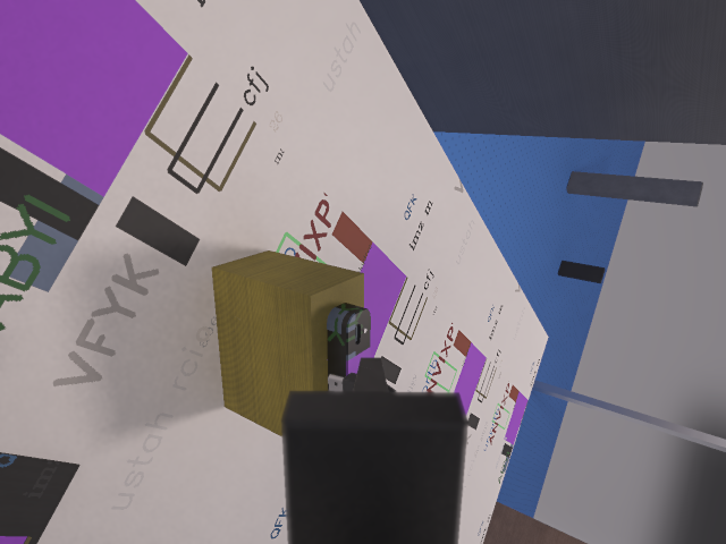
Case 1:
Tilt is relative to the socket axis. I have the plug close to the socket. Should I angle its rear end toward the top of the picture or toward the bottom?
Bottom
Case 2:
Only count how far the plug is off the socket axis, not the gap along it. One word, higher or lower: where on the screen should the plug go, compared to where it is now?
higher
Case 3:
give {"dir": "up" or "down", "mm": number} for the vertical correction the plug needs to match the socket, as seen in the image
{"dir": "up", "mm": 21.1}
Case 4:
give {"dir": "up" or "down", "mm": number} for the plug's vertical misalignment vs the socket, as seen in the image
{"dir": "down", "mm": 21.1}
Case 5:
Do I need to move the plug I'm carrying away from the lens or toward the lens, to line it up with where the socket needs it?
I need to move it away from the lens.
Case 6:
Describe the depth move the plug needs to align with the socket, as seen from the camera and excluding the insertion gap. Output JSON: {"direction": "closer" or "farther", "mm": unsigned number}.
{"direction": "farther", "mm": 17.5}
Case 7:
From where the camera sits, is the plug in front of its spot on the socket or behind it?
in front
